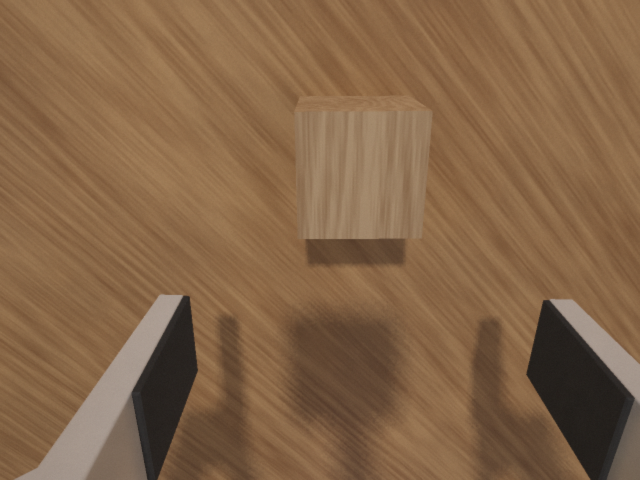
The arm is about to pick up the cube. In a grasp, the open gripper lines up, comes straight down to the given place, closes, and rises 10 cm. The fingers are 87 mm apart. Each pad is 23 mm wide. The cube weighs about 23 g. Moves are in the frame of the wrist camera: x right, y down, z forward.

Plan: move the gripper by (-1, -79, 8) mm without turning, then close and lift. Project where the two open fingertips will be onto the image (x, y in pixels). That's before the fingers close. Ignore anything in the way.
(197, 37) and (514, 42)

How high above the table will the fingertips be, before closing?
10 mm

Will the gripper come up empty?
Yes.

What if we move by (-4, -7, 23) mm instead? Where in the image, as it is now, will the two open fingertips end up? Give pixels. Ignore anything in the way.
(202, 294) and (487, 297)

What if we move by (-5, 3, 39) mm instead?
(209, 319) and (466, 322)

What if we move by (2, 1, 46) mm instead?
(234, 311) and (479, 314)

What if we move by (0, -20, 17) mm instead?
(209, 253) and (507, 257)

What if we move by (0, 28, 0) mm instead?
(194, 442) and (533, 446)

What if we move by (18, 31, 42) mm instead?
(278, 398) and (529, 401)

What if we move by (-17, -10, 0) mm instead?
(129, 296) and (469, 300)
